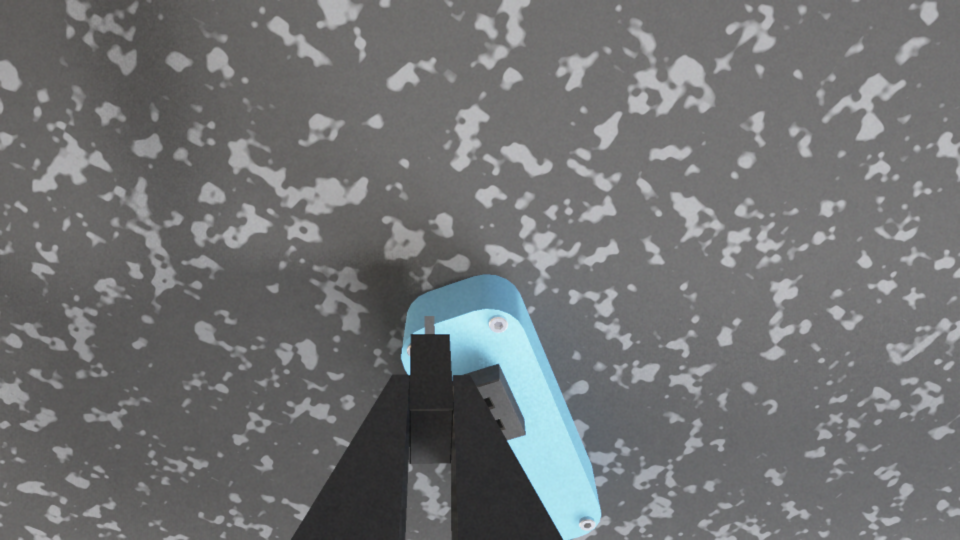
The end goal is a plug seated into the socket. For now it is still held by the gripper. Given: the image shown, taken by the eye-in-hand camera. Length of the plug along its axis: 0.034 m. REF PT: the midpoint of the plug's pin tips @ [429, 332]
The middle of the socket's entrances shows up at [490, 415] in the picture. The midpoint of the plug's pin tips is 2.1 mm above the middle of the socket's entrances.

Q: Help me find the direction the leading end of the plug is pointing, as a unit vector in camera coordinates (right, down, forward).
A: [-0.06, -0.59, 0.81]
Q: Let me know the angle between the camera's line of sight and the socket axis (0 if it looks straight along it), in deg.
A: 41°
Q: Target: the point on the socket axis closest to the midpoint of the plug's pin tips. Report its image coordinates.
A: [490, 420]
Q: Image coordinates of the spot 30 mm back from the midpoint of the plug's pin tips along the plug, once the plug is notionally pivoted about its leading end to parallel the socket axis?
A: [422, 412]
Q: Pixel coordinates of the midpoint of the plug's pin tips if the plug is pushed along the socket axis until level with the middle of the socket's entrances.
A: [429, 327]
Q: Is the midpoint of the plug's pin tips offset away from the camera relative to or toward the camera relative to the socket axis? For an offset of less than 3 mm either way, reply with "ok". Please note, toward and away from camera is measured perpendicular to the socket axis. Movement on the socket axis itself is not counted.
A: Toward
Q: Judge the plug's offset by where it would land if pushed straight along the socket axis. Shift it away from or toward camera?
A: Away
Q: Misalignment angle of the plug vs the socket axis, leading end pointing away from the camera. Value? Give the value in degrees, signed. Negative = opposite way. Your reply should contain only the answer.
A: -7
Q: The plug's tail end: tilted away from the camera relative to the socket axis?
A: Yes
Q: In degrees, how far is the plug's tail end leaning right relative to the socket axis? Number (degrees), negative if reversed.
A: 3
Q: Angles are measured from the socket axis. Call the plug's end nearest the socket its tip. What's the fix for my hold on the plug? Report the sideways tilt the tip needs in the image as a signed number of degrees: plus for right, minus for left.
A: 3°
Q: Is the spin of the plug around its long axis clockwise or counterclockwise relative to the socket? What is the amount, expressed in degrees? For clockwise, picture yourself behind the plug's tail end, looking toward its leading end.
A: Clockwise, 24°
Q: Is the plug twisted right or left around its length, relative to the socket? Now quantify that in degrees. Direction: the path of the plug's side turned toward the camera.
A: Right, 24°
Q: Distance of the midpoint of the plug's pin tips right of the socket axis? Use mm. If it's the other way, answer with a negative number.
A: -16
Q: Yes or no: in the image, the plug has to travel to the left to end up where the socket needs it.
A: No
